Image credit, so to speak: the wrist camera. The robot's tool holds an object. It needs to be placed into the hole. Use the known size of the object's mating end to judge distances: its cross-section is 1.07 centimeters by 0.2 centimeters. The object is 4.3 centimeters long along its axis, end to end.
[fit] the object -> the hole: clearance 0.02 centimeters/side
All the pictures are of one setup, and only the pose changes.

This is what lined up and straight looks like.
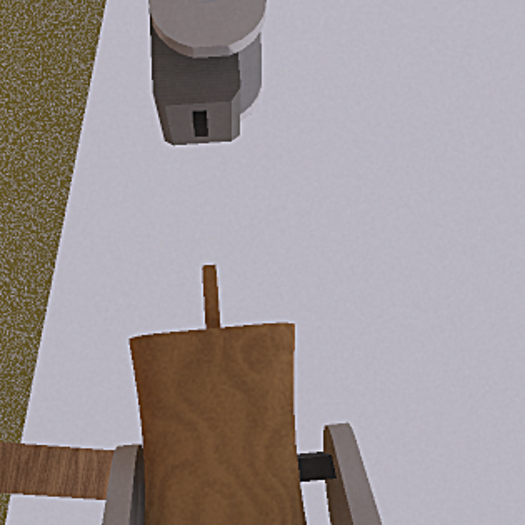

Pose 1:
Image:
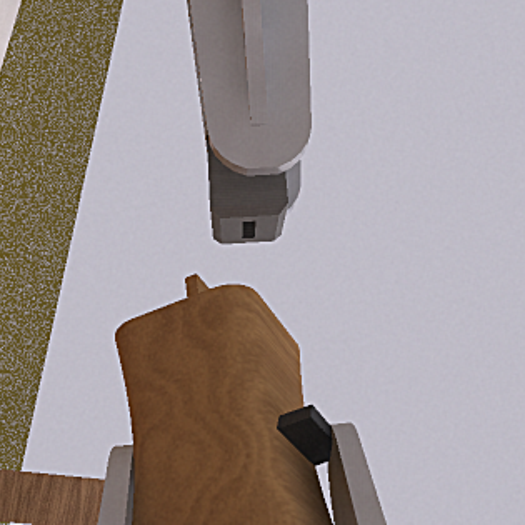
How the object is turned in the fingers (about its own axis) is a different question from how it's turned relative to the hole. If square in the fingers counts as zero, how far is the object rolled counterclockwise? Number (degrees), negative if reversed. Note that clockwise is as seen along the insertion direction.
21

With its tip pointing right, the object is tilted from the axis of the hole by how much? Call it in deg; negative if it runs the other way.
-6

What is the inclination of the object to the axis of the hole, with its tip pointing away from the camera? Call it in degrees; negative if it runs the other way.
22

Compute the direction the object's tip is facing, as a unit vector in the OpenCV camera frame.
[-0.17, -0.67, 0.72]

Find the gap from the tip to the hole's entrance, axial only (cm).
1.19 cm

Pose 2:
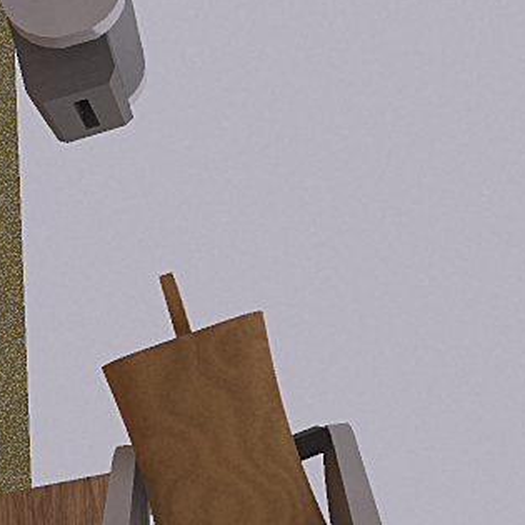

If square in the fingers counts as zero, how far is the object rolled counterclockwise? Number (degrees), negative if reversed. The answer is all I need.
0

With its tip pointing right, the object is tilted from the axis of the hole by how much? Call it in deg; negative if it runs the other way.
0

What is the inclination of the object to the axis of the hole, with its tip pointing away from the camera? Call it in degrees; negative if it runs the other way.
0

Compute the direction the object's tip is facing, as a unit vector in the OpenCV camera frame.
[-0.33, -0.88, 0.35]

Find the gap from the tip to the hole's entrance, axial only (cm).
2.85 cm
